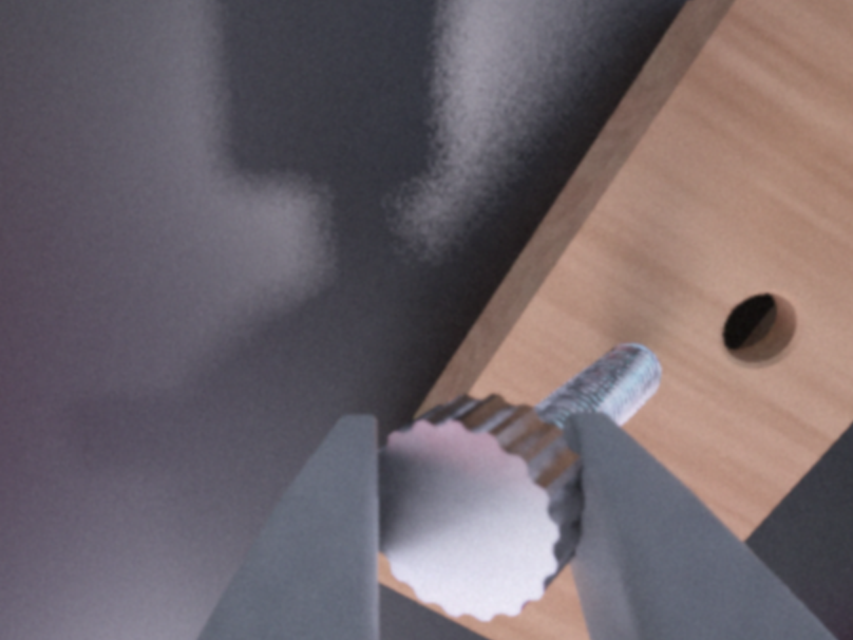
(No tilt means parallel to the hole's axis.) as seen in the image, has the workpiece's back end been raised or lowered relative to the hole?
it's been lowered.
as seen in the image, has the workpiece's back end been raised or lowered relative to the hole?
it's been lowered.
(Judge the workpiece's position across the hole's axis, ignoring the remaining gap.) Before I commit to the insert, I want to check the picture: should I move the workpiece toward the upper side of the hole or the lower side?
Move it toward the upper side in the picture.
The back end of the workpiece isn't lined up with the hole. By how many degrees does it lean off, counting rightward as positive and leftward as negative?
-33°
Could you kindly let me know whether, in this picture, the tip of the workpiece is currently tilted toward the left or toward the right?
The tip is tilted toward the right.
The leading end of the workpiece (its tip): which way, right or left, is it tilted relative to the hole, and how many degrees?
Right, 33°
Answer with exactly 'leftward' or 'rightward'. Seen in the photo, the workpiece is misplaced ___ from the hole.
leftward
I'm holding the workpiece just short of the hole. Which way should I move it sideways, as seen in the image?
Right.
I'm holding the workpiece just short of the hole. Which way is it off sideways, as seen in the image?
Left.
